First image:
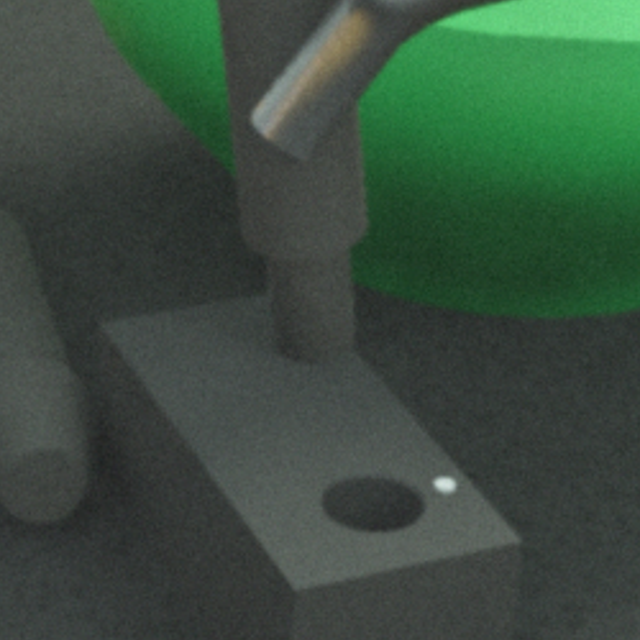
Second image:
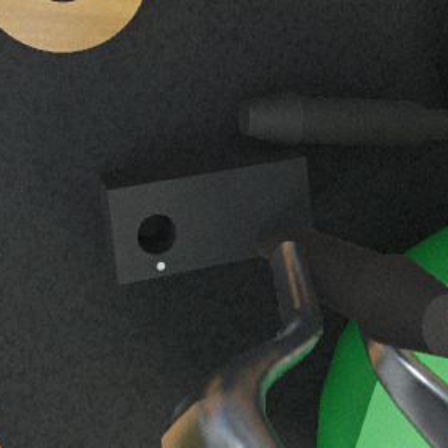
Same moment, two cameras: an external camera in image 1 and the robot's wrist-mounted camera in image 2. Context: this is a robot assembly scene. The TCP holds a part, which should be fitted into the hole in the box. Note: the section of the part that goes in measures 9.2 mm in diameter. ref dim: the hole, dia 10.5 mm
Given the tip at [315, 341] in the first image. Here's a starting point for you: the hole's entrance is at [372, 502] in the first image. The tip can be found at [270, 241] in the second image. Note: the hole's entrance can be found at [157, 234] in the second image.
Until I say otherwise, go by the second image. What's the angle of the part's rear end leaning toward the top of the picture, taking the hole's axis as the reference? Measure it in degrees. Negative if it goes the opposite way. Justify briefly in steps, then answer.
Tip at [270, 241]
50 mm back along its center line: [374, 290]
If it were straight, that would be at [374, 326]
The difference has a component of 35.0 px toward the top of the picture
At about 5.15 px/mm, that's 35.0 / 5.15 = 6.8 mm
Its rear end leans asin(6.8 / 50) = 8° that way, so its tip points toward the bottom of the picture
Answer: 8

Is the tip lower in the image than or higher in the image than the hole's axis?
Lower

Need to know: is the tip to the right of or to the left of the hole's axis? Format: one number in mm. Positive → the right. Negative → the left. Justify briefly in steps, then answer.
Tip at [270, 241], hole at [157, 234]
Gap along the axis ≈ 0.7 mm
Pushed straight in, it lands at [269, 240]
Its miss has a component of 112.2 px to the right
Scale that way ≈ 3.6 px/mm
Offset = 112.2 / 3.6 = 31.2 mm
Answer: 31.2
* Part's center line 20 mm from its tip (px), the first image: [301, 187]
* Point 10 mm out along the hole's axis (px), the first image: [378, 419]
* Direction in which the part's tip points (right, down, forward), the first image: [0.10, 0.85, 0.51]
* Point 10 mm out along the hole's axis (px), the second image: [166, 247]
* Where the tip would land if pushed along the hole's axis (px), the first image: [315, 347]

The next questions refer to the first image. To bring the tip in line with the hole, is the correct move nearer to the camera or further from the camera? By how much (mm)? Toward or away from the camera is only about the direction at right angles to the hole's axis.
30.6 mm nearer

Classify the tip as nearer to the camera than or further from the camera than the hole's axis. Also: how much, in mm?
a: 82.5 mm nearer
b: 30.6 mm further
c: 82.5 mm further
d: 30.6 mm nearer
b
